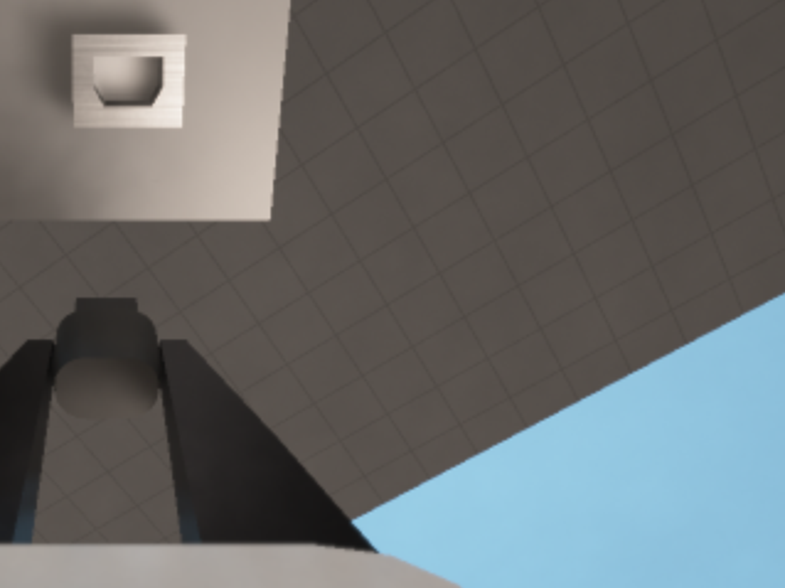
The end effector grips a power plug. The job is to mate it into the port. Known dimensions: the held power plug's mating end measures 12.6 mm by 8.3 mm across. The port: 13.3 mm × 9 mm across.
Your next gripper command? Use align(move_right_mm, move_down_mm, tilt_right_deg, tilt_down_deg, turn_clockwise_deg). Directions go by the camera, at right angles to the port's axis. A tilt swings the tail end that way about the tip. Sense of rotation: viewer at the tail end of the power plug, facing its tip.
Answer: align(4.2, -46.7, 0, -1, 0)
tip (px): [106, 315]
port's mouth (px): [128, 82]
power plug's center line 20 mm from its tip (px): [106, 359]
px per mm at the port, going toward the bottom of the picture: 5.5

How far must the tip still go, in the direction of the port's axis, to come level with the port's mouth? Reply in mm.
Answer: Can't tell exactly when looking along the axis: roughly 0 to 12 mm. A side view would settle it.
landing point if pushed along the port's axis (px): [106, 309]
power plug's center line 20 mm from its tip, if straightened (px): [106, 358]
